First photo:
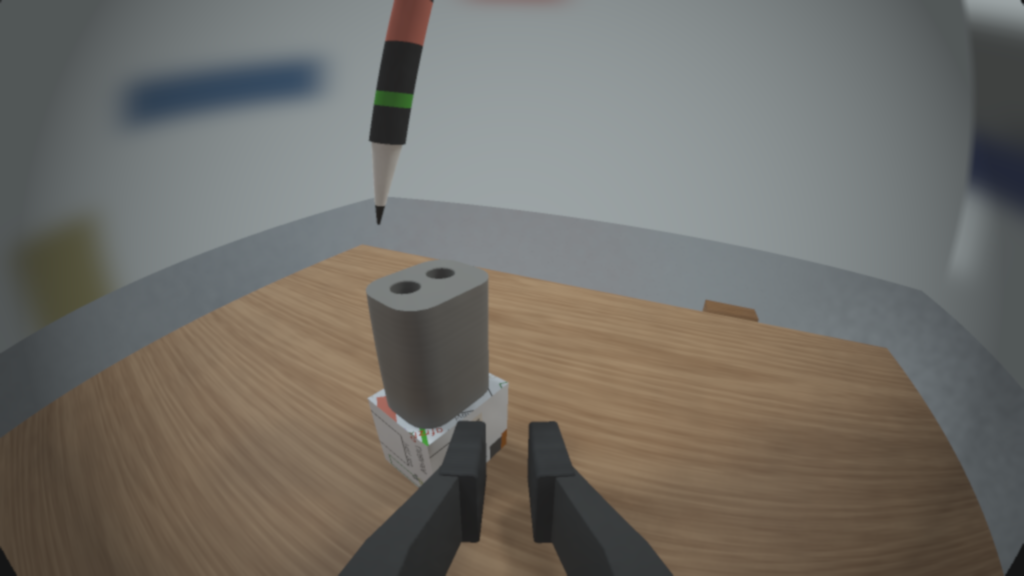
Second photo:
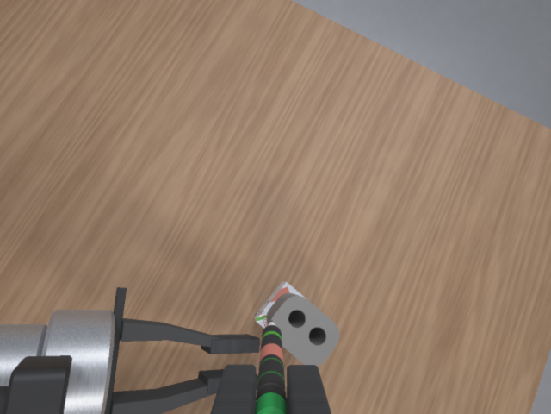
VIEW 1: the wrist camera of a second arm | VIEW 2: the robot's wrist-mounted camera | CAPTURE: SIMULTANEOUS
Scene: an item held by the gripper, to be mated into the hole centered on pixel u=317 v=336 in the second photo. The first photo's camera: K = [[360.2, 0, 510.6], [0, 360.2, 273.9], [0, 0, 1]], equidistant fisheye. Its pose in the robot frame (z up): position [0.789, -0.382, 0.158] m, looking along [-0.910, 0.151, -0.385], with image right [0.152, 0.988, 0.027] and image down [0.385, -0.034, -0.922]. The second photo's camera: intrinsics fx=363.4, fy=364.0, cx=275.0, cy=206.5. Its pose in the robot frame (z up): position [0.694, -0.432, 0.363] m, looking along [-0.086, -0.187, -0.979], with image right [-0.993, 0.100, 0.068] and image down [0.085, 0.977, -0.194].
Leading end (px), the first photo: [378, 224]
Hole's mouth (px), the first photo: [440, 272]
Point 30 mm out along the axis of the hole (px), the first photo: [437, 200]
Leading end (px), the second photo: [271, 321]
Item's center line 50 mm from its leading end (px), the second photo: [271, 352]
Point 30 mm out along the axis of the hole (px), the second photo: [326, 343]
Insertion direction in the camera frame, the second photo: [-0.07, 0.19, 0.98]
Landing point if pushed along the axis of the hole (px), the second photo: [269, 316]
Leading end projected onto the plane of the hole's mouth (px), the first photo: [388, 311]
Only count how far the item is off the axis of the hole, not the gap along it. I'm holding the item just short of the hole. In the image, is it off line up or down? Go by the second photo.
up
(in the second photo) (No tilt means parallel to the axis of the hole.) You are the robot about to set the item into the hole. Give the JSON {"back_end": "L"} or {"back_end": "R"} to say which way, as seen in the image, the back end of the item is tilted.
{"back_end": "L"}
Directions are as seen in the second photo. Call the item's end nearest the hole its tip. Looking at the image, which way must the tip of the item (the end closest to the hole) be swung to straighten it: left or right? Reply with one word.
left
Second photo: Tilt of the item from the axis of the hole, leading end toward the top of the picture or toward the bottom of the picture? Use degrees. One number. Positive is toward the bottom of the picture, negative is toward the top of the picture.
-10.3
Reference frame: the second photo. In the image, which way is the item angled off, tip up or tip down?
Tip up
